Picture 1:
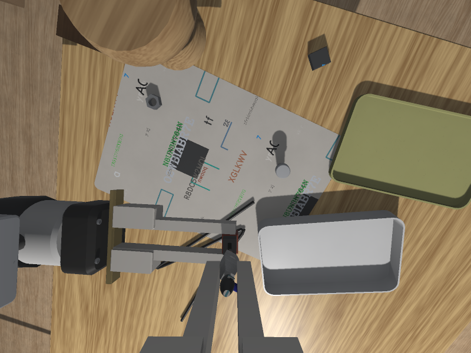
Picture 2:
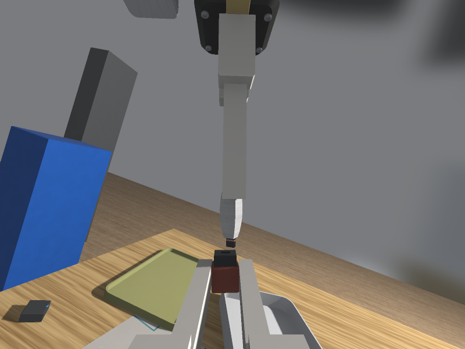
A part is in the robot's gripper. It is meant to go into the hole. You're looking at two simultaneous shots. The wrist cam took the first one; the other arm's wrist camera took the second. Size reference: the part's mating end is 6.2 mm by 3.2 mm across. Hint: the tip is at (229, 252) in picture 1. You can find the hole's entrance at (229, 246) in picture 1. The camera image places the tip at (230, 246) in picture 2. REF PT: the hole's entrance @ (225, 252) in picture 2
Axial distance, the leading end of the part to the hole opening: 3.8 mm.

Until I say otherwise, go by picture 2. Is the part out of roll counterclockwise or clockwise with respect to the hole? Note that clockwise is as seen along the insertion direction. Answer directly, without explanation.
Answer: Clockwise
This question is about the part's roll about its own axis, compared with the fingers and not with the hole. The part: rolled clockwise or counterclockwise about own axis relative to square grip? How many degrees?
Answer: Hard to tell from this view: probably between 43° clockwise and 10° clockwise. A closer look or another angle would help.
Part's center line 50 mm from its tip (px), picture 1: (227, 282)
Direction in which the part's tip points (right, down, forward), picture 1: [0.00, 0.00, 1.00]
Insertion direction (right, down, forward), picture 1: [0.02, 0.01, 1.00]
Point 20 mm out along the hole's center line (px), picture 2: (225, 222)
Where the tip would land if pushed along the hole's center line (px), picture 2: (230, 252)
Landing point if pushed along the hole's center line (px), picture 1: (229, 251)
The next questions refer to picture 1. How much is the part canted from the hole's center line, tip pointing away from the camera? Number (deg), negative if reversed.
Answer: -1
